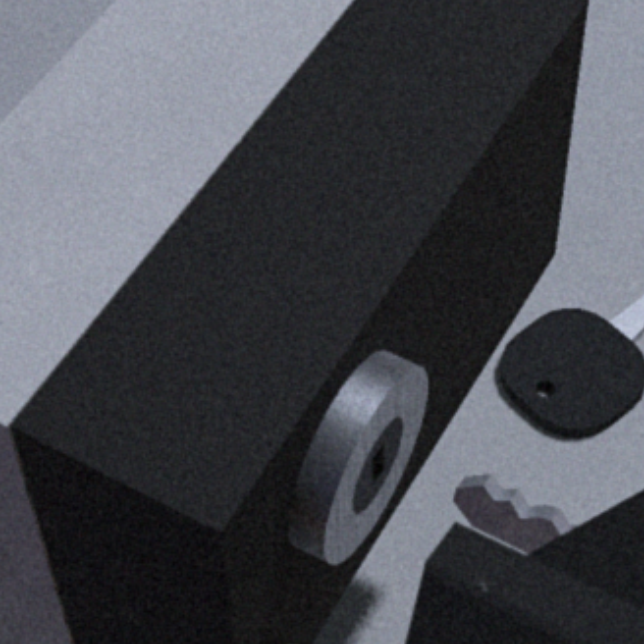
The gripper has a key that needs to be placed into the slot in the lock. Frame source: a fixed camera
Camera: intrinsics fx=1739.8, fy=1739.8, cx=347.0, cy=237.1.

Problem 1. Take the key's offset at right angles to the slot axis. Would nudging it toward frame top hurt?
Yes
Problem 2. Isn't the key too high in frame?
Yes
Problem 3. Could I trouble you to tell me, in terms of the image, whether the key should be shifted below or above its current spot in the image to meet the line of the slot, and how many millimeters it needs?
Below, 1.6 mm
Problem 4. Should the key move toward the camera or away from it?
away
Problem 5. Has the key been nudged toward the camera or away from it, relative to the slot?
Toward it
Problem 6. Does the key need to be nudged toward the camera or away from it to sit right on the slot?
Away from it
